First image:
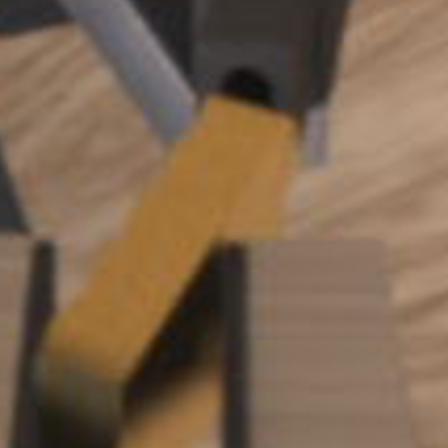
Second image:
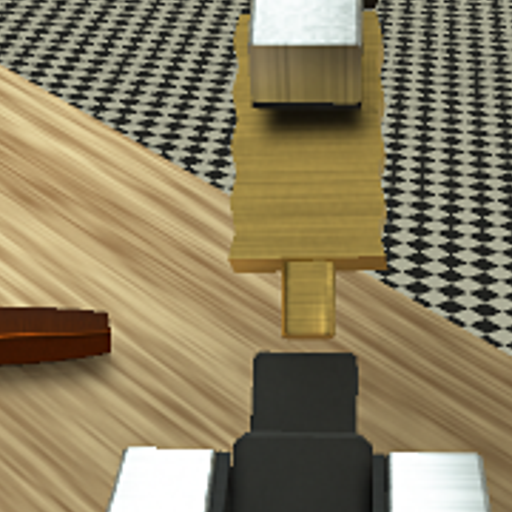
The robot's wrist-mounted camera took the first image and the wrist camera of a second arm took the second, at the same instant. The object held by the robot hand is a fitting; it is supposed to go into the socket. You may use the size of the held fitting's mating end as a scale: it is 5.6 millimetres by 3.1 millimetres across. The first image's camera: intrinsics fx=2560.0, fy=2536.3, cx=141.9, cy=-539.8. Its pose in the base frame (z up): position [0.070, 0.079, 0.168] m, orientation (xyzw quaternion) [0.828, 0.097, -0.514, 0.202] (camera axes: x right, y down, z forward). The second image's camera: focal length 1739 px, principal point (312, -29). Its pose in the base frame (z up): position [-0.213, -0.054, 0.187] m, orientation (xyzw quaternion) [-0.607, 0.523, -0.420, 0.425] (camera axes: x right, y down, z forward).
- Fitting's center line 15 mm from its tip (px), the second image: (309, 195)
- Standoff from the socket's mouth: 4.6 mm
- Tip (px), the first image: (279, 146)
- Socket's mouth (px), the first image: (246, 104)
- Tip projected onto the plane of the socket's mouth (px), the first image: (288, 108)
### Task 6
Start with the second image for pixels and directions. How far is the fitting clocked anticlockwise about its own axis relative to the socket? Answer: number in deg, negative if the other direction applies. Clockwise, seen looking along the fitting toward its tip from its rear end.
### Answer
-3.2
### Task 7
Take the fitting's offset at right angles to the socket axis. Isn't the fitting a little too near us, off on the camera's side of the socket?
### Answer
No
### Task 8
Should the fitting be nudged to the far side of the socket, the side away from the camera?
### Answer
No
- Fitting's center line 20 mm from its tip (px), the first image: (171, 318)
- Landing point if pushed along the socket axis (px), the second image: (307, 378)
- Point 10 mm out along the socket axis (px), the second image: (309, 275)
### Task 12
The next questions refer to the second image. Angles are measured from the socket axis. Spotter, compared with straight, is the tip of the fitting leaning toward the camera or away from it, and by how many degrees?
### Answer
Away from the camera, 12.4°
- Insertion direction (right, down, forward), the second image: [-0.03, 0.80, -0.59]
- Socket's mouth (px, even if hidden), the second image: (306, 366)
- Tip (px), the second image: (308, 336)
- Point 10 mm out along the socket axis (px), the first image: (225, 189)
